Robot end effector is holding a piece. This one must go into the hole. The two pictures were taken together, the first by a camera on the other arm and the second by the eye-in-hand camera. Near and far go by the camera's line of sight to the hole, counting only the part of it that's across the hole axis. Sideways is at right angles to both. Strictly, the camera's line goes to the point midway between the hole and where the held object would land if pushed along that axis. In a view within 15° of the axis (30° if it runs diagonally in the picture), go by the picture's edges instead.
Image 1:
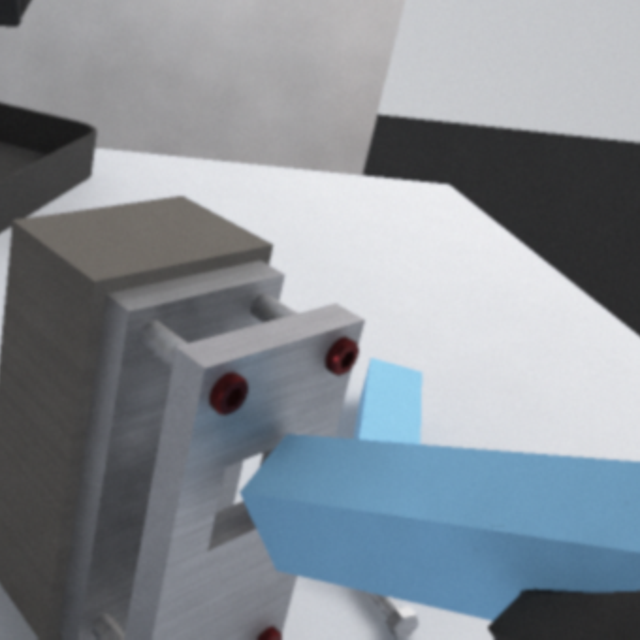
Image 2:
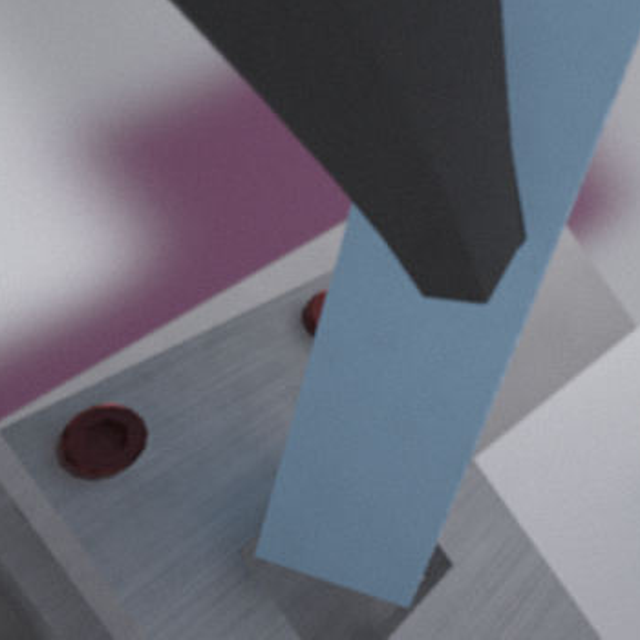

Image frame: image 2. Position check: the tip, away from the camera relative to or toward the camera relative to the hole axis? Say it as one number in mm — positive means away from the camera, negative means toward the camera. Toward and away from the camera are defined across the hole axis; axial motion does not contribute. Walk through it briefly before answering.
Image 2: tip at [365, 525], hole at [355, 558]
Image 1: tip at [278, 500], hole at [253, 494]
Let g be the gap along the axis, d the offset away from image 2's camera, and s the offset downward in image 2
s ≈ -2.7 mm
In image 2 it looks 1.8 mm out along the axis: 0.48 g + 0.88 d + 0.03 s = 1.8
In image 1 it looks 3.6 mm out along the axis: 0.88 g + 0.42 d + 0.22 s = 3.6
Solving: g = 5.1 mm, d = -0.6 mm
So: -0.6

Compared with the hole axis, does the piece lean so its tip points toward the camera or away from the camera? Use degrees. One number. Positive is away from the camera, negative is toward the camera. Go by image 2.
2

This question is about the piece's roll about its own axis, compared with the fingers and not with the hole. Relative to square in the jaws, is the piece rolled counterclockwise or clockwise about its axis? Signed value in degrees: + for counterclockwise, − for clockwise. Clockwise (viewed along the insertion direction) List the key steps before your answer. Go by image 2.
Across its tip, its midline runs from [301, 503] to [427, 547]
Square in the fingers, that would run from [302, 501] to [426, 549]
So it's rolled about 2° counterclockwise
So: 2

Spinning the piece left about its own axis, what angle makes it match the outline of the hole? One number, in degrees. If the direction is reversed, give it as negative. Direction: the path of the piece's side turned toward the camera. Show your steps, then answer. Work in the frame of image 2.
Across its tip, its midline runs from [301, 503] to [427, 547]
Matched to the hole, that would run from [315, 489] to [416, 563]
So it's rolled about 19° right
So: 19

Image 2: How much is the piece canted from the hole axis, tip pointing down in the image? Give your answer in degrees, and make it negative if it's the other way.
30

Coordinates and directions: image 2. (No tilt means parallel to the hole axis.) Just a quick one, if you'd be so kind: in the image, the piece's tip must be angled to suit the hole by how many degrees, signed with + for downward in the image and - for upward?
-30°

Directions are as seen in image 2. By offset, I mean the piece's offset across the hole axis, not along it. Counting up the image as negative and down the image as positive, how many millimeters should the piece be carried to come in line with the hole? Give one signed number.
+2.7 mm

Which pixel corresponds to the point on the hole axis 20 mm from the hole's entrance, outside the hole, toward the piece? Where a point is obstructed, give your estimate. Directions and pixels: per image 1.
[345, 574]

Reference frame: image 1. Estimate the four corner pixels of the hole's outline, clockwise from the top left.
[225, 467], [297, 439], [278, 518], [207, 551]

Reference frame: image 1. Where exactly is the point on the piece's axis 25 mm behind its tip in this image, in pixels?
[418, 521]

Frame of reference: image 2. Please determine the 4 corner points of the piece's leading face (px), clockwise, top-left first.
[332, 457], [448, 498], [402, 604], [264, 557]

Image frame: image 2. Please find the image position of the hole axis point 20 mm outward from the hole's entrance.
[458, 509]

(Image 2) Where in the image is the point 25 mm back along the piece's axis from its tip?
[428, 343]

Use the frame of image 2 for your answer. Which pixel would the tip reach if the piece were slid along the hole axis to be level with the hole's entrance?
[341, 537]

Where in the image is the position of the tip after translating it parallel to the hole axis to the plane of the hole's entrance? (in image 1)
[256, 481]

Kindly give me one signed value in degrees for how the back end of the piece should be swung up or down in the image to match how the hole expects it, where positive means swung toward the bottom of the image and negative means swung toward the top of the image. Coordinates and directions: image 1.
+25°

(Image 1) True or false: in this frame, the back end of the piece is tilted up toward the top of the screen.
True
